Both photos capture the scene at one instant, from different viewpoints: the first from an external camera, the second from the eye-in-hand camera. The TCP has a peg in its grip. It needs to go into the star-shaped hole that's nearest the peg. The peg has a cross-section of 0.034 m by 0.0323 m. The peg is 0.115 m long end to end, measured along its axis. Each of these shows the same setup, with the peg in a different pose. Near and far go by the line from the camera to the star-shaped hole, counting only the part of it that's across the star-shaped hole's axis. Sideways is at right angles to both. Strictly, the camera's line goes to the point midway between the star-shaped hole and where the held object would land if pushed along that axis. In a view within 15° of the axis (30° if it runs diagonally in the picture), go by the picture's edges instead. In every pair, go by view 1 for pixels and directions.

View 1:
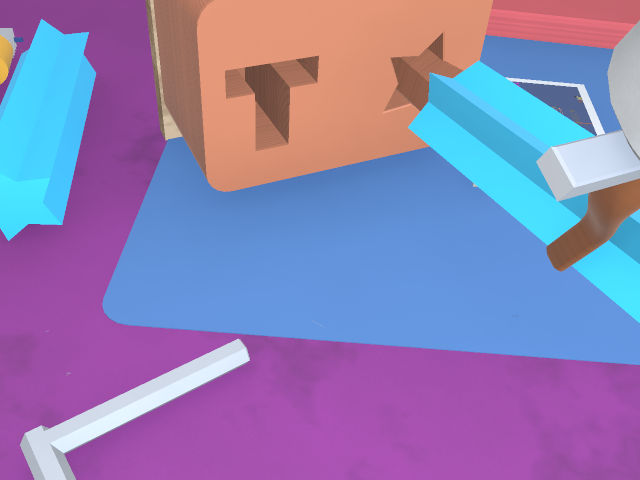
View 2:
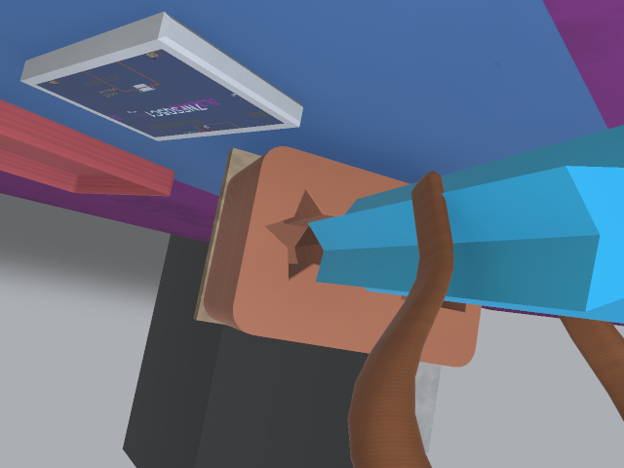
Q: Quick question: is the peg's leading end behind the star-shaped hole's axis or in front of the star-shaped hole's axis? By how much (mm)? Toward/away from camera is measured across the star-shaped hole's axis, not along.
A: In front, 6.7 mm

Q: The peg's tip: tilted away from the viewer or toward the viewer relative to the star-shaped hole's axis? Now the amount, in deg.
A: Toward, 1 degree
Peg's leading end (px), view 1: (448, 103)

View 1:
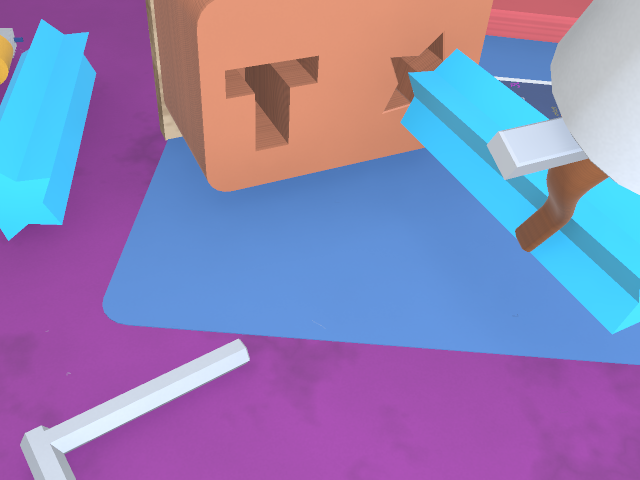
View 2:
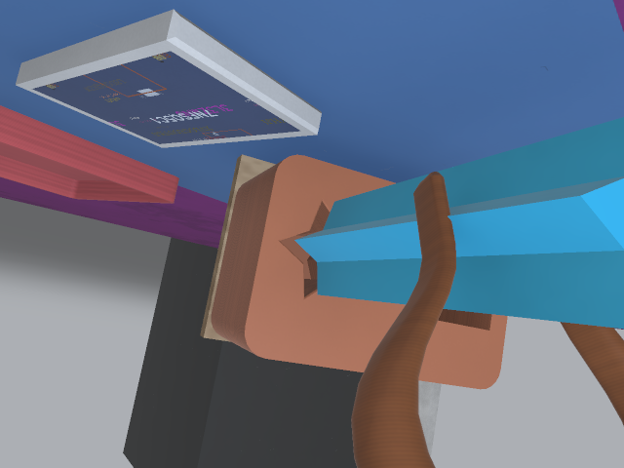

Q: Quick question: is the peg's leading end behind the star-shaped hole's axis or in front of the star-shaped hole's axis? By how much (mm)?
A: 0.0 mm

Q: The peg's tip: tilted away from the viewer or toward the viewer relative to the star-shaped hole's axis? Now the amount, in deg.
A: 0 degrees
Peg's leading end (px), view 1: (436, 91)

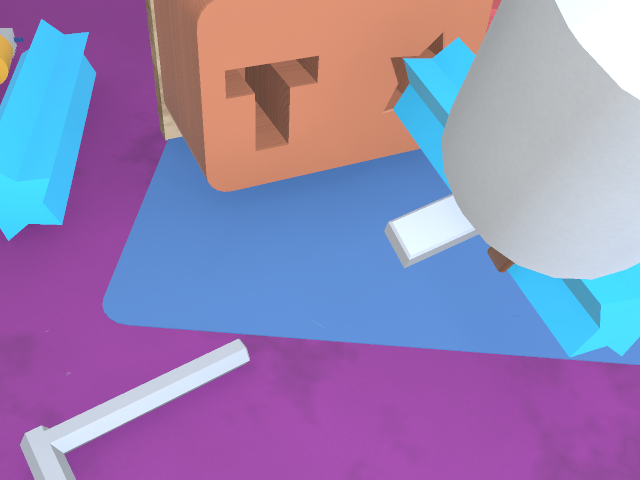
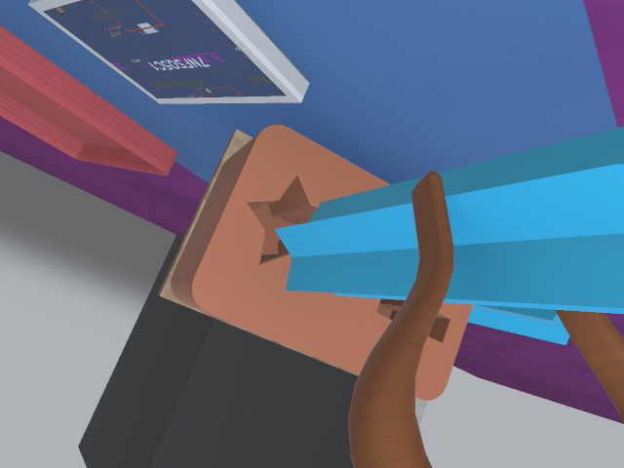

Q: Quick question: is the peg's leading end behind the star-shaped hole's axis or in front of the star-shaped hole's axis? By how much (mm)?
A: In front, 10.8 mm

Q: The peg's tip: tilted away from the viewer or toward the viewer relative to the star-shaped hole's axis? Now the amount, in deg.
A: Away, 2 degrees
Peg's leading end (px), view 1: (433, 81)

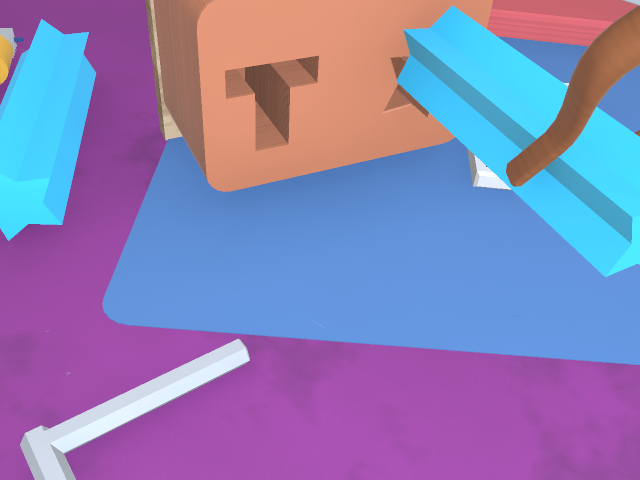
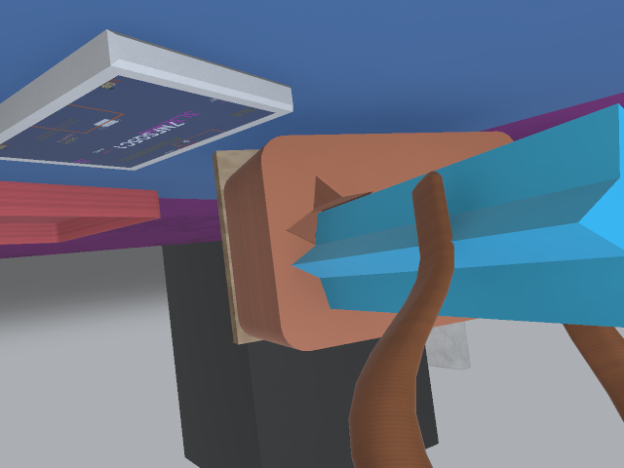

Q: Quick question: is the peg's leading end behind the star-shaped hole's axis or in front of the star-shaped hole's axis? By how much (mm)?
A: In front, 6.1 mm

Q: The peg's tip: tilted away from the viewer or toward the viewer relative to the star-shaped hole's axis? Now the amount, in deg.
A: 0 degrees
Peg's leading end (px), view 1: (432, 50)

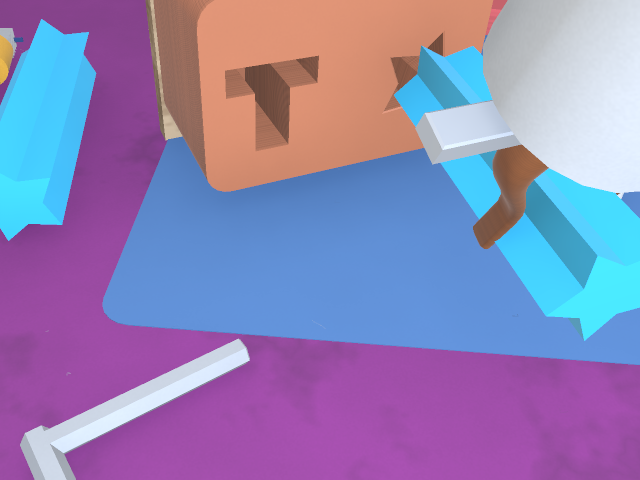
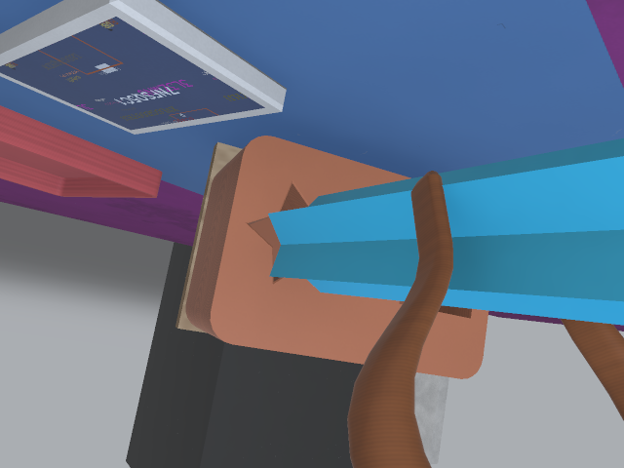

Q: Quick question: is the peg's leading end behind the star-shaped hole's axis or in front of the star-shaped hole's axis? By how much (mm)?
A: In front, 2.5 mm

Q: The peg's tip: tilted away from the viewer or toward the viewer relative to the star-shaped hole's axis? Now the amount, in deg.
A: Away, 8 degrees
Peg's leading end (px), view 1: (437, 81)

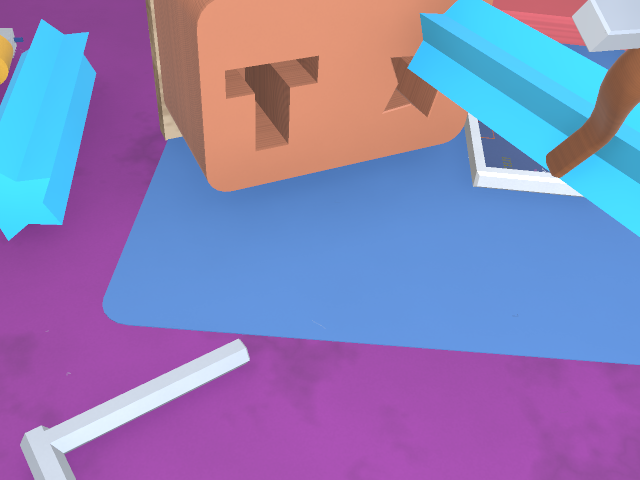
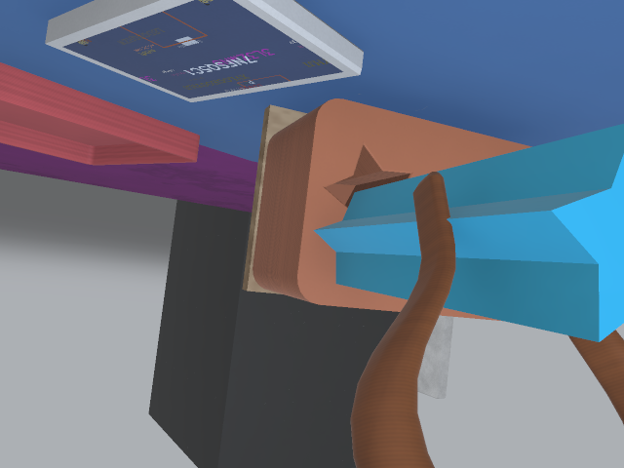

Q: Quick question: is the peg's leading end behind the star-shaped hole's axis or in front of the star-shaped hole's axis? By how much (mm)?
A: In front, 7.3 mm

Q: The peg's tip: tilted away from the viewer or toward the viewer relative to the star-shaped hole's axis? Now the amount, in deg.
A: Toward, 4 degrees
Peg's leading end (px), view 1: (443, 37)
